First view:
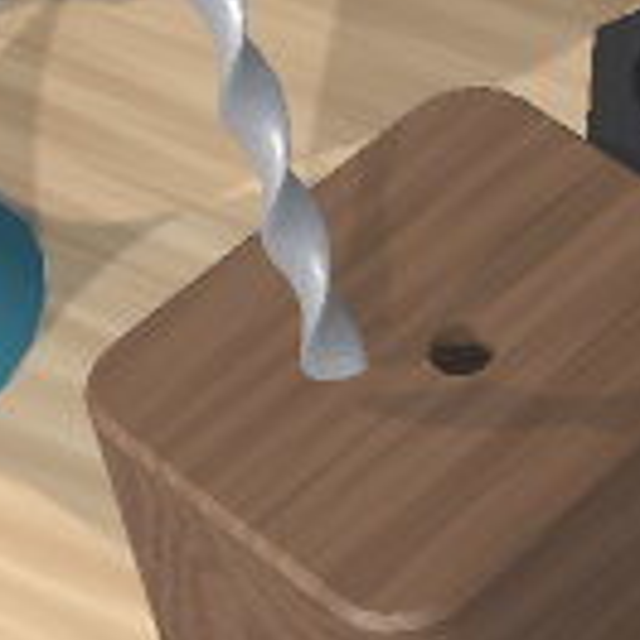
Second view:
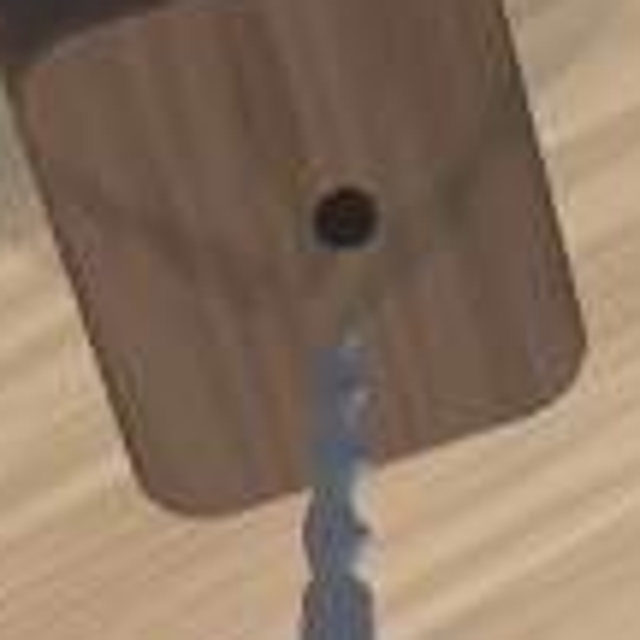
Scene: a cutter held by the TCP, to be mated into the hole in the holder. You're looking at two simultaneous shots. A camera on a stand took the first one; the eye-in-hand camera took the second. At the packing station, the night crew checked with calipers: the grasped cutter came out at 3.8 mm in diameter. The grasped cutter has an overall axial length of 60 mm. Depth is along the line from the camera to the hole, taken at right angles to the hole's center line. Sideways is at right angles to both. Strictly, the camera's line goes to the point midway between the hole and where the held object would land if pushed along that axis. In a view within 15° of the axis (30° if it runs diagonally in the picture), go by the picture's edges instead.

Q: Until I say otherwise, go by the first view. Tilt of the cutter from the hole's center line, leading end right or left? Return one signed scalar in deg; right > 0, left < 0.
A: 4
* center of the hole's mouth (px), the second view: (345, 219)
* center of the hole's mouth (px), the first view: (462, 348)
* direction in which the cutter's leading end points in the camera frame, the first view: [0.15, 0.82, 0.55]
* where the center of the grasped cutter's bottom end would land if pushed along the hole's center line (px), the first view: (343, 396)
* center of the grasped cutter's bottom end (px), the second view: (337, 347)
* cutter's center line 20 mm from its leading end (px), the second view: (337, 489)
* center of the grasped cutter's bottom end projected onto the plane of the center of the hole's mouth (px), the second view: (329, 332)

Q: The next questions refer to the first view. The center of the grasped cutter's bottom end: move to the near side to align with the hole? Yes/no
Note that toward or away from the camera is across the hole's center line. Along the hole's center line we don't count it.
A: no
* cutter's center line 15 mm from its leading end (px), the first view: (274, 177)
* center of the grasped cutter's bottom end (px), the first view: (336, 369)

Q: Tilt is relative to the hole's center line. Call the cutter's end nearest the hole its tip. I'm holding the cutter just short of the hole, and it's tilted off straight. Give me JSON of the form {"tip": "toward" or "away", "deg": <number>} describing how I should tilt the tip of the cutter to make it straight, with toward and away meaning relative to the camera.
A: {"tip": "away", "deg": 11}

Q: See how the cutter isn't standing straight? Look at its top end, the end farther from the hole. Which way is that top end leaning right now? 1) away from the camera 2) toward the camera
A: 1

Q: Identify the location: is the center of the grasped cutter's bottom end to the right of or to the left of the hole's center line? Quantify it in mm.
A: 8 mm left

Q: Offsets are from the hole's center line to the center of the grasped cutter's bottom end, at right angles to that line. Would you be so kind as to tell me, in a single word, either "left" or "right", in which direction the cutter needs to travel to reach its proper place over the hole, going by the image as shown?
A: right
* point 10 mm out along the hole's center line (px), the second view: (379, 277)
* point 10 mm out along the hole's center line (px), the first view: (442, 241)
